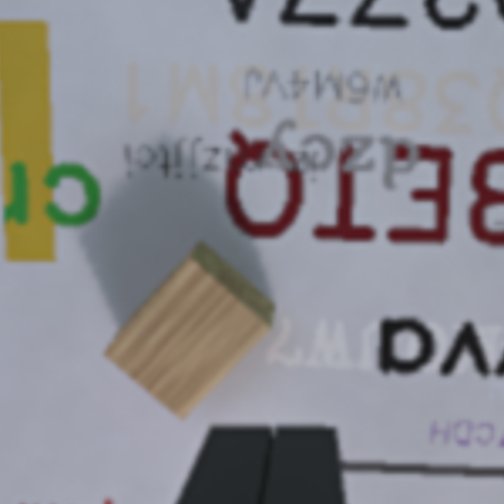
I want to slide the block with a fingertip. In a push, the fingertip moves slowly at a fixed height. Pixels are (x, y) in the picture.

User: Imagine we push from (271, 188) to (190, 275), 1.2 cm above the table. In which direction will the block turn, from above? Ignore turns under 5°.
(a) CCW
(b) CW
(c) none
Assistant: a
